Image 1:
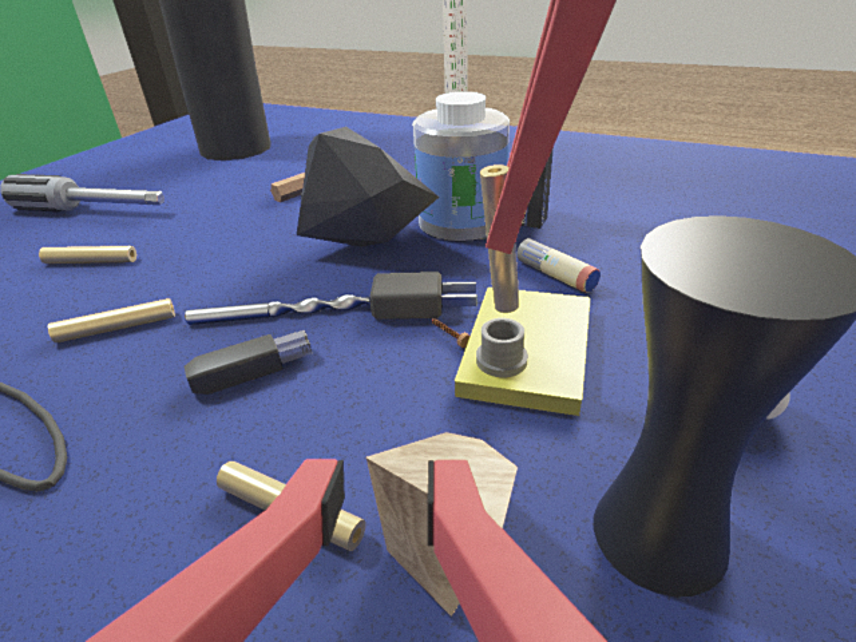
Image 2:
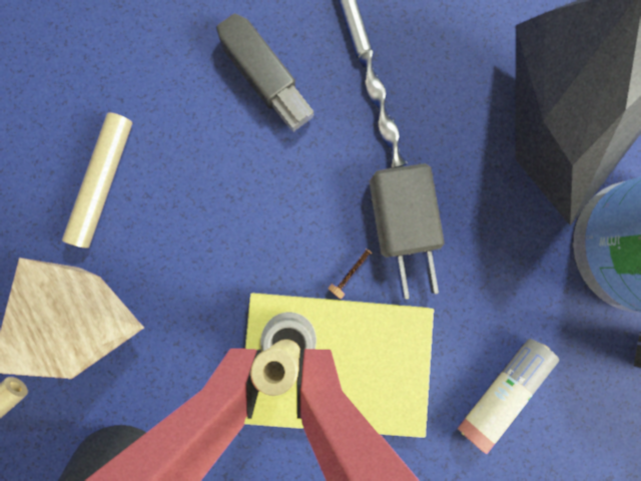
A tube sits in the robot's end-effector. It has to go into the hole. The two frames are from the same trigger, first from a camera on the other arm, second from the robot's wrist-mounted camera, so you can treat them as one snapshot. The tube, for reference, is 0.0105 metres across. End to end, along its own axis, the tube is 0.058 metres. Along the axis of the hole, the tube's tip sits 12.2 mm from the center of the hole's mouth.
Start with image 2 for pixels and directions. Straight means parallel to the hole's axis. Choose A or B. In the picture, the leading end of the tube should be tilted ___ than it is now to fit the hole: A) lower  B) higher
B
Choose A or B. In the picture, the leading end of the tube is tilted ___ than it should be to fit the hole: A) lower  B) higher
A
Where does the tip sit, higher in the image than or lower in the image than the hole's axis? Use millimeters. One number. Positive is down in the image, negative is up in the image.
+1.3
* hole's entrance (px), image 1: (502, 329)
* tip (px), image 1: (506, 306)
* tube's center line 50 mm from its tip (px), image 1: (496, 190)
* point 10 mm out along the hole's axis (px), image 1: (503, 310)
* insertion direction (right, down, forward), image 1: [0.04, 0.81, 0.58]
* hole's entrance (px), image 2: (287, 345)
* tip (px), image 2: (285, 354)
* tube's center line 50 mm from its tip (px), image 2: (276, 368)
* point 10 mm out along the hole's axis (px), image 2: (286, 350)
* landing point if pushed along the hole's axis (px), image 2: (287, 349)
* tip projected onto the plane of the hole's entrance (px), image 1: (505, 330)
